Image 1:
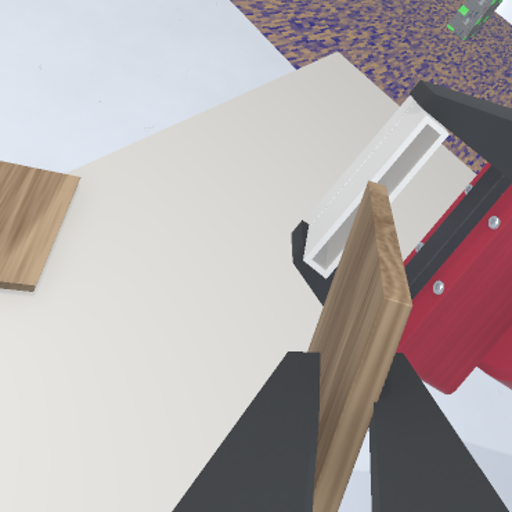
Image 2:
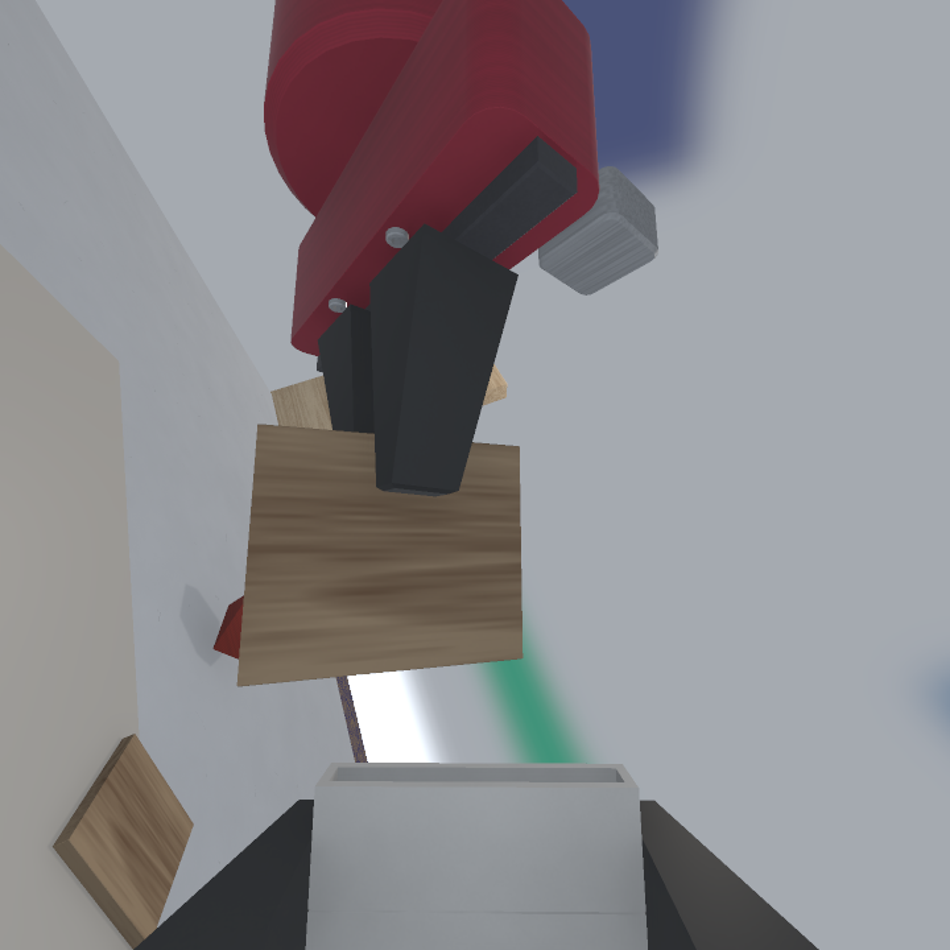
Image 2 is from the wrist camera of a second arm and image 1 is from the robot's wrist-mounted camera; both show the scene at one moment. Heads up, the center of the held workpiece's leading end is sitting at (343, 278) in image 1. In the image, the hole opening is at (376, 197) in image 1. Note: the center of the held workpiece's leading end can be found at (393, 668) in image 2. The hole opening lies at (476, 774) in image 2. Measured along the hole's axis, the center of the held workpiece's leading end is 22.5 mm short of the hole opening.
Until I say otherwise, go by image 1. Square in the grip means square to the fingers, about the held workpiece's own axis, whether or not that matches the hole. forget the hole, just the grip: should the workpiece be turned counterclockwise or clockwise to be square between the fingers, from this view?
counterclockwise

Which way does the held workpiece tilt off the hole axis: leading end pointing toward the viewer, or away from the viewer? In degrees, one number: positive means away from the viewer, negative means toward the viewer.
-1

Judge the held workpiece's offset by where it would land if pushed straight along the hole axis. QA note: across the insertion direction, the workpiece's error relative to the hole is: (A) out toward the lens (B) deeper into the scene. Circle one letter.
B

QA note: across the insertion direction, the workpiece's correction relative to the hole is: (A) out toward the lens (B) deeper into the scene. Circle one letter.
A

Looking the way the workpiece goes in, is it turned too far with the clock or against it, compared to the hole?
Against it

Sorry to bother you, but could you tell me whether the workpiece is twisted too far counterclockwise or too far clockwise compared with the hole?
Counterclockwise

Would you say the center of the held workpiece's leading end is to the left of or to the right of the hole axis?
left

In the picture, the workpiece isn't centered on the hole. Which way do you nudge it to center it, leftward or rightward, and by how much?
Rightward, 12.4 mm

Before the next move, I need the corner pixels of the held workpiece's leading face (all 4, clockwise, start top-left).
(368, 180), (386, 185), (318, 374), (301, 368)

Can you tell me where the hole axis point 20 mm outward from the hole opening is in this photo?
(380, 225)

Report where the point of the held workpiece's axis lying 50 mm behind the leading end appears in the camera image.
(343, 432)

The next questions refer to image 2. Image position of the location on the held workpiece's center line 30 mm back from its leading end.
(396, 536)

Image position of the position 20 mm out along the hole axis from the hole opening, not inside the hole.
(476, 679)

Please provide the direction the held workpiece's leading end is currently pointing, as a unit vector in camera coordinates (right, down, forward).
[0.00, 0.99, -0.16]

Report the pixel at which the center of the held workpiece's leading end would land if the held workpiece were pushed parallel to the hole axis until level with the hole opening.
(389, 776)

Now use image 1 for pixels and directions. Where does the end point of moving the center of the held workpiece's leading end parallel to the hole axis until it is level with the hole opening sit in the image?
(343, 239)

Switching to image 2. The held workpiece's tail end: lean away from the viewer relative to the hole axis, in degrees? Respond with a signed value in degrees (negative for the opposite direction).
-1

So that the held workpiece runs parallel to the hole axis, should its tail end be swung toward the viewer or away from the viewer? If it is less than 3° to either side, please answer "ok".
ok
